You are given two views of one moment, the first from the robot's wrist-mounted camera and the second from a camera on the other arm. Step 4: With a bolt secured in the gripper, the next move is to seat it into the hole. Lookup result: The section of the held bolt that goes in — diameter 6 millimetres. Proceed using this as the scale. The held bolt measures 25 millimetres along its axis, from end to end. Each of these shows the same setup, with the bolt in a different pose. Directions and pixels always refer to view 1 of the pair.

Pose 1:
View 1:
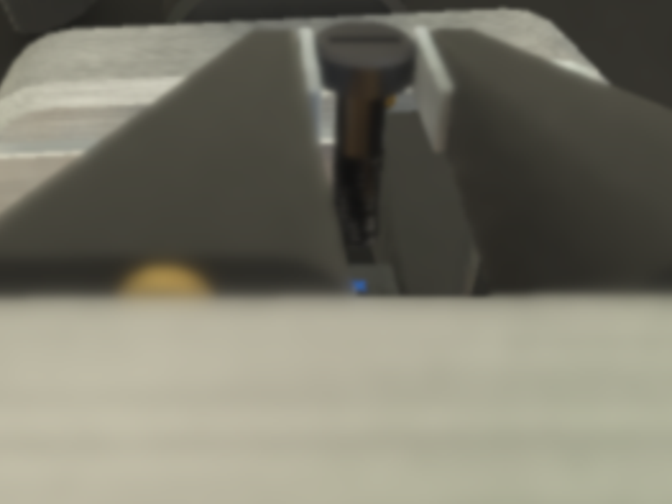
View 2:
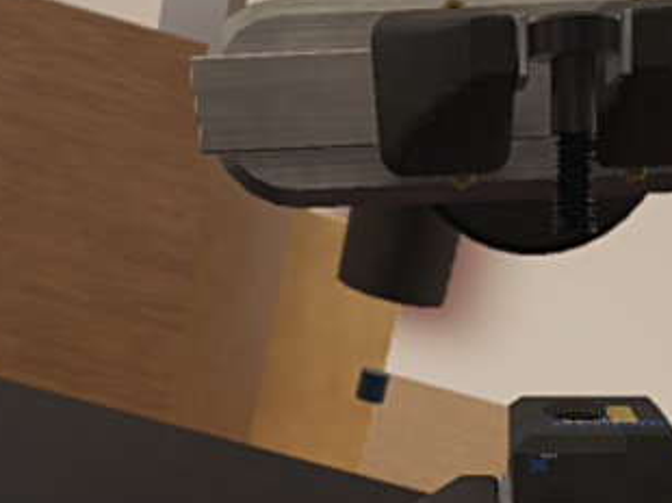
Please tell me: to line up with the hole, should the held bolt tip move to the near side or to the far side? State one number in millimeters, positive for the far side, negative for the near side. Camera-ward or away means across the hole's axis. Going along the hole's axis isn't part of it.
11.2
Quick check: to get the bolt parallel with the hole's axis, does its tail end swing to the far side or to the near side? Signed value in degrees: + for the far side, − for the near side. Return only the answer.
-0.5

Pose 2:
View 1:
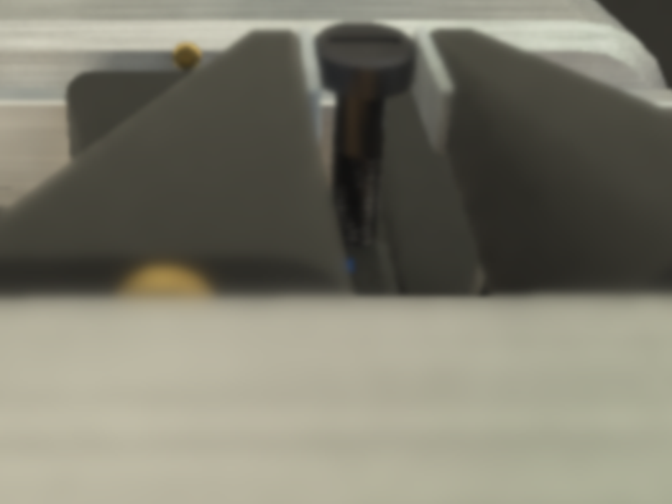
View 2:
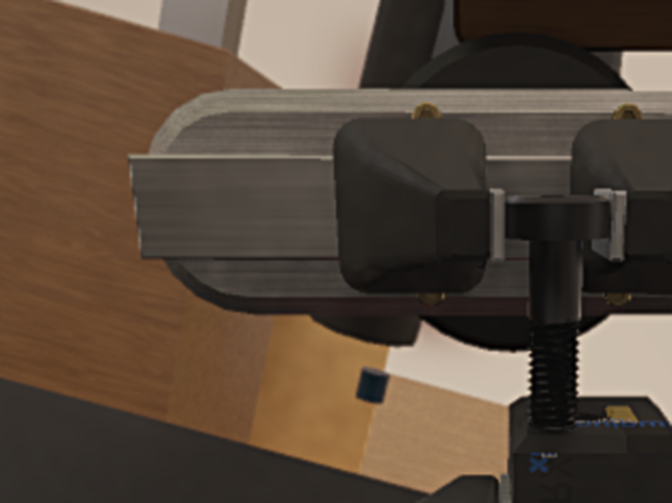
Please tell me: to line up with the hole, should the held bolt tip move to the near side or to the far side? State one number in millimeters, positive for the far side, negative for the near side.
-10.5
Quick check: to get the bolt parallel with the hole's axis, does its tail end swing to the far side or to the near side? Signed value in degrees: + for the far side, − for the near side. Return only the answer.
0.0

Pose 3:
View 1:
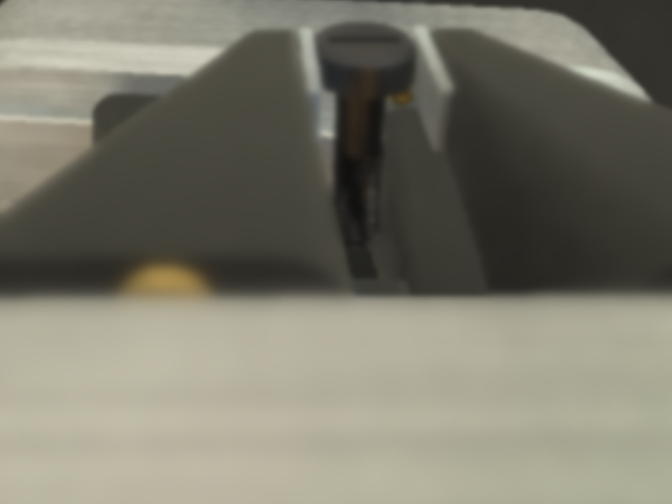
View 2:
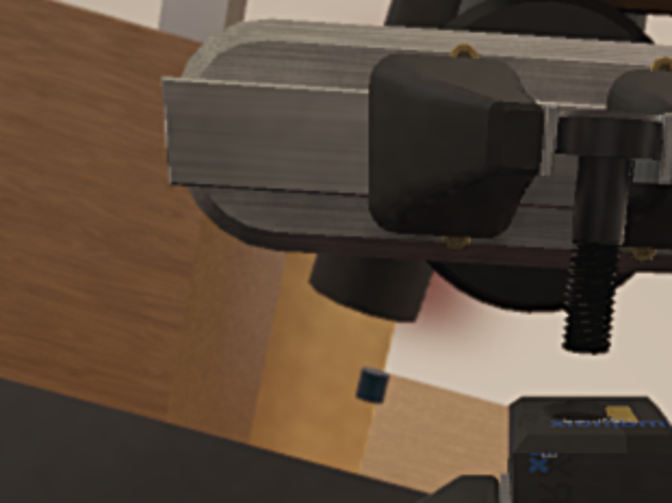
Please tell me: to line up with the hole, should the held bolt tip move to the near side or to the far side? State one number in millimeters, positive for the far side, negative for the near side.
-6.7

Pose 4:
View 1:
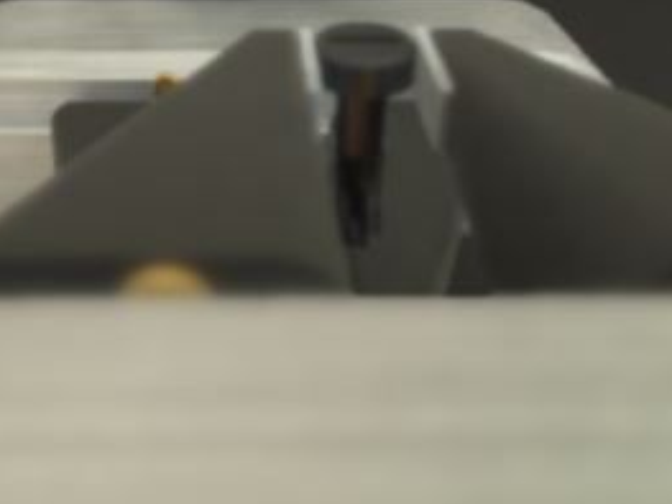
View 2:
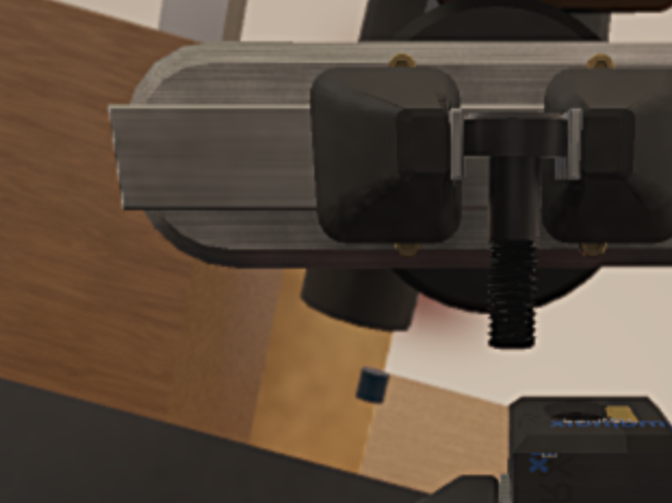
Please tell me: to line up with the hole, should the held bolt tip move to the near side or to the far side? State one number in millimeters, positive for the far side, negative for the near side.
-5.5
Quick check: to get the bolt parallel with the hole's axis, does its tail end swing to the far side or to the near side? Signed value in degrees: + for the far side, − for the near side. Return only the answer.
-0.2

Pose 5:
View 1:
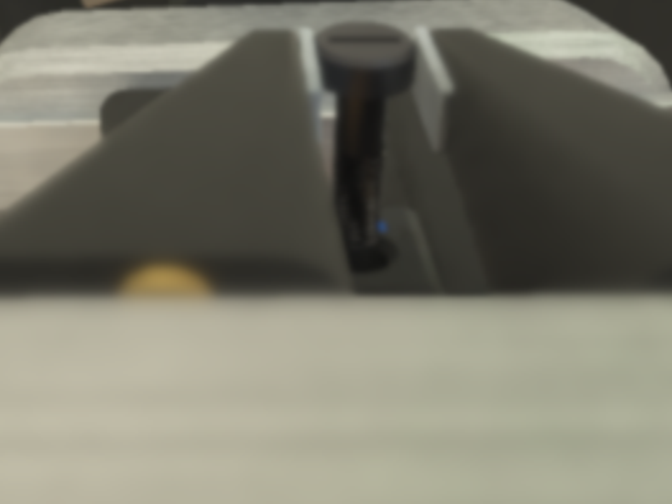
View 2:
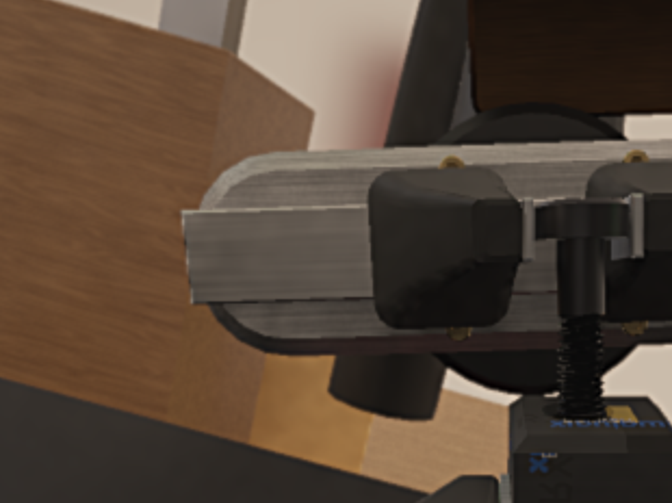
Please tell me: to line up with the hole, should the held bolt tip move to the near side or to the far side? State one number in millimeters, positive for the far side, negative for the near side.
-3.1
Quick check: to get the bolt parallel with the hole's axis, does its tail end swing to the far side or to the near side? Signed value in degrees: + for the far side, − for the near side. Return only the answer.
6.3

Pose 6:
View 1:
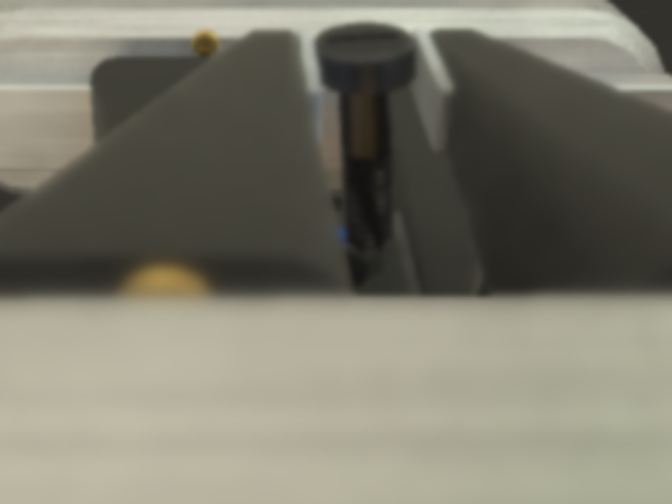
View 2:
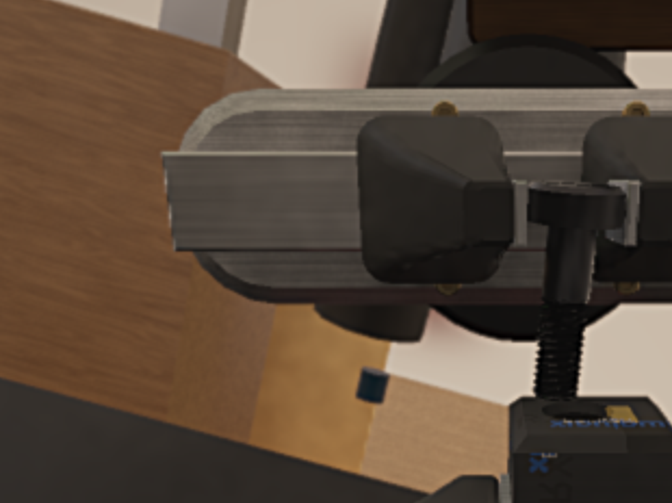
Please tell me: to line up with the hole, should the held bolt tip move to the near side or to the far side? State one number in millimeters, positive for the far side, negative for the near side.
-1.2
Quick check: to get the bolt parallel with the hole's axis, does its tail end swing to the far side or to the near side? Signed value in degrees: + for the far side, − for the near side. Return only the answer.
-3.5
